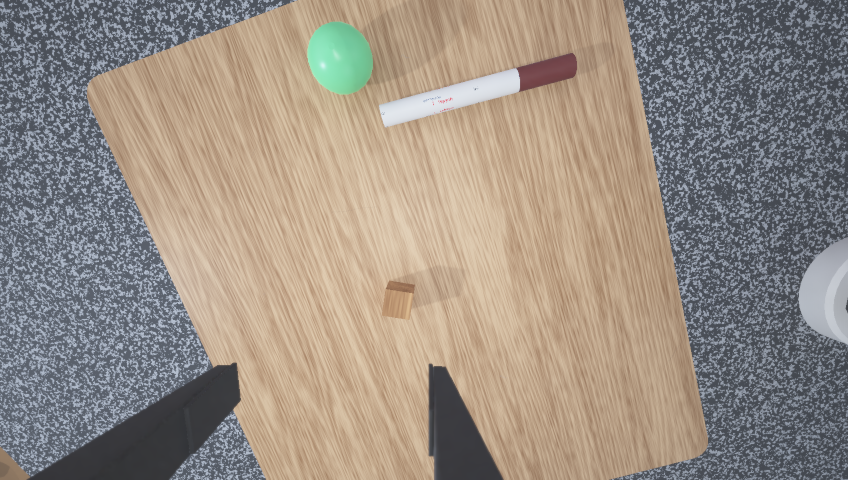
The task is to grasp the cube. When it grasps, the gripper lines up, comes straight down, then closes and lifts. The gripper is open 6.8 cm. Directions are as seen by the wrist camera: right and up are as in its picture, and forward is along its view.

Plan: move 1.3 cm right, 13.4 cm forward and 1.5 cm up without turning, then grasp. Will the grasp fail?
No

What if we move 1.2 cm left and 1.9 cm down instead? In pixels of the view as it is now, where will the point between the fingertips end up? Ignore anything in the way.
(299, 433)

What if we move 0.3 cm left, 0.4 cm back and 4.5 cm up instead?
(320, 255)

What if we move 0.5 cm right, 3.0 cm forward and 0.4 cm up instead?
(362, 343)
